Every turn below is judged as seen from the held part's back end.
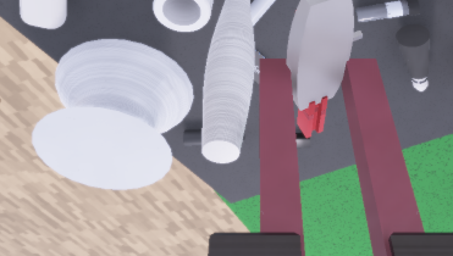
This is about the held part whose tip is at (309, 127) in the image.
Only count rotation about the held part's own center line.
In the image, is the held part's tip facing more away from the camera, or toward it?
Away
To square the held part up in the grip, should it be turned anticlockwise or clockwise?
Clockwise
